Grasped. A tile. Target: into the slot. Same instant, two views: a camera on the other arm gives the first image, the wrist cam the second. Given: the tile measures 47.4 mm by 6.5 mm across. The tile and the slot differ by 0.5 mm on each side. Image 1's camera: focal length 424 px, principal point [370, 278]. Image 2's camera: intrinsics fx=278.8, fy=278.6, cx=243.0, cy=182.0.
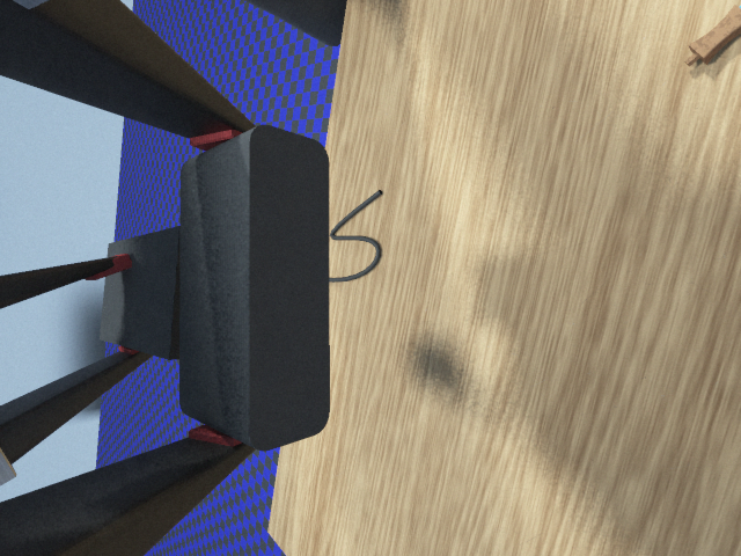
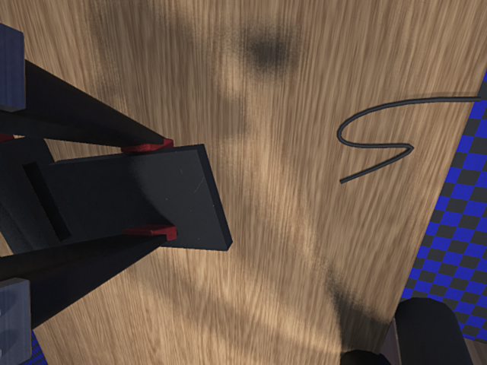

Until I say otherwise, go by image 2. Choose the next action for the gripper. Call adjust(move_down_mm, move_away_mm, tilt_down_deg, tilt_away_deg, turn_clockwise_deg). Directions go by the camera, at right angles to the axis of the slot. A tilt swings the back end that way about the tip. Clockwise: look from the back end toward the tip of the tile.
adjust(-0.1, 0.1, 0, 0, 4)

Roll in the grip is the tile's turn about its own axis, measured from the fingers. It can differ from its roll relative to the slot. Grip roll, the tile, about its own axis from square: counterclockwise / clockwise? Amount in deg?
27 deg counterclockwise
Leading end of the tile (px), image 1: [183, 292]
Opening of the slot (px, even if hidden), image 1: [214, 293]
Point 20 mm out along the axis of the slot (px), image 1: [187, 292]
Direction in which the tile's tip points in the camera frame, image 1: [0.72, -0.02, -0.69]
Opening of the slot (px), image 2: [49, 203]
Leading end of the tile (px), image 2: [75, 202]
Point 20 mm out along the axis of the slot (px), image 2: [71, 202]
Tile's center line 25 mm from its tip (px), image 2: [108, 202]
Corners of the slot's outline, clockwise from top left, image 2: [22, 165], [36, 161], [71, 235], [60, 242]
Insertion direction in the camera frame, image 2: [-0.91, 0.04, 0.42]
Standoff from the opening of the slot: 22.9 mm
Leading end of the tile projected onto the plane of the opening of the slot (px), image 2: [48, 203]
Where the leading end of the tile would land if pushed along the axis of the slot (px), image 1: [213, 293]

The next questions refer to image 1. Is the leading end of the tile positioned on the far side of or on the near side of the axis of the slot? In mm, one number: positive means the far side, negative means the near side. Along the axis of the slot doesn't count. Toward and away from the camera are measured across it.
-0.1

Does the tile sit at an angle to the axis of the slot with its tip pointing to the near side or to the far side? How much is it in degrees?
0 deg

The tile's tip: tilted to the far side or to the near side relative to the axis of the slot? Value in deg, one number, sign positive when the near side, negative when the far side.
0
